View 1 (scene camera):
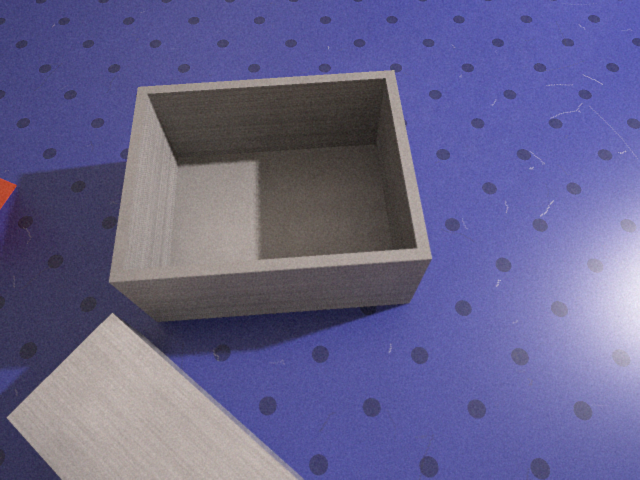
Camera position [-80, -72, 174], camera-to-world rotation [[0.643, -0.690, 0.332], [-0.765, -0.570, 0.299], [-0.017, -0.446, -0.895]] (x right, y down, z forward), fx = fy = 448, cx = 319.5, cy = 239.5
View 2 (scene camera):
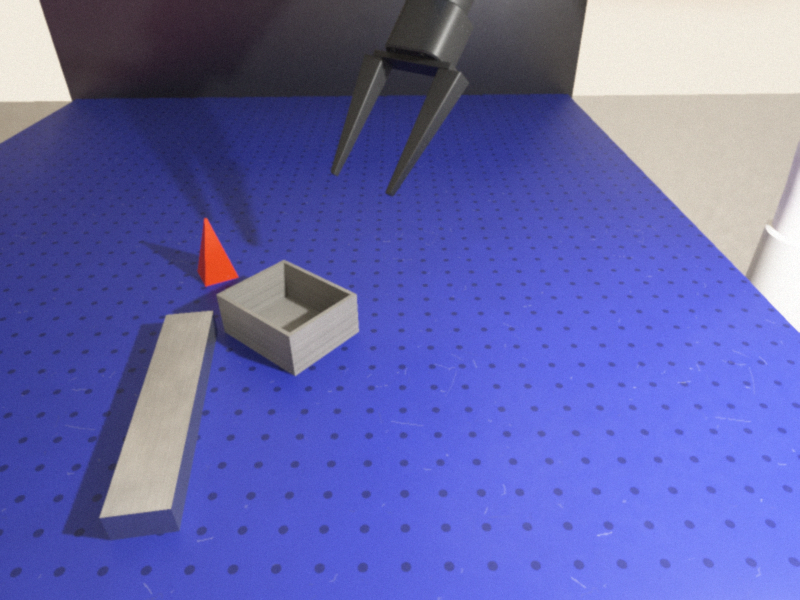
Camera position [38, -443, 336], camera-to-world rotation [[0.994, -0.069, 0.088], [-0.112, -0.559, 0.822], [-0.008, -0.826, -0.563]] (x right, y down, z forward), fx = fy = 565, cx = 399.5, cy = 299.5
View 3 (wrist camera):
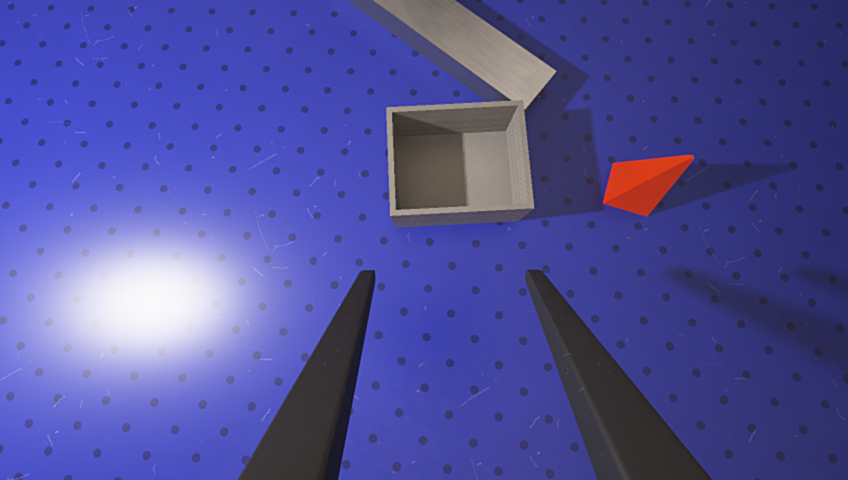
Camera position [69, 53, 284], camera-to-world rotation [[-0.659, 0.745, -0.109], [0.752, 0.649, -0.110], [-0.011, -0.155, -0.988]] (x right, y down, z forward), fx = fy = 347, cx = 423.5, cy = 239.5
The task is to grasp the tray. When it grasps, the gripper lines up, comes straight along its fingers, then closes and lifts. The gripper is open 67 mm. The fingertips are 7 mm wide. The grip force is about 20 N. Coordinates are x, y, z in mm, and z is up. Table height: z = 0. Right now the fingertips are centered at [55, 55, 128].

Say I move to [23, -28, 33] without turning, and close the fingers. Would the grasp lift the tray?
Yes.

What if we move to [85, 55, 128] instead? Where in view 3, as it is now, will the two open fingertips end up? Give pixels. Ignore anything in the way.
[330, 325] and [483, 325]

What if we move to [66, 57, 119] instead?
[365, 295] and [508, 295]

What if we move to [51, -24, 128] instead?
[259, 156] and [400, 155]

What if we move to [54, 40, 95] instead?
[365, 256] and [488, 256]

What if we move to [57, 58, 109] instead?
[382, 283] and [516, 282]

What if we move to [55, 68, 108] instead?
[399, 293] and [533, 292]

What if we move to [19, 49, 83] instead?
[420, 225] and [534, 224]

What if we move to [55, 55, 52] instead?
[392, 281] and [493, 280]
